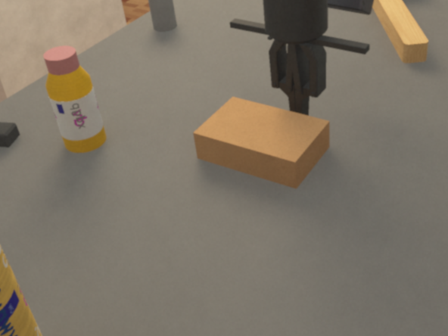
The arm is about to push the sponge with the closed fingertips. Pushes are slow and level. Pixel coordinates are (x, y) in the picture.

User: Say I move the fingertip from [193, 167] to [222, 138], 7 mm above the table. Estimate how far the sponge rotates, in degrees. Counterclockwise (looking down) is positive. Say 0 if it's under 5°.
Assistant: -25
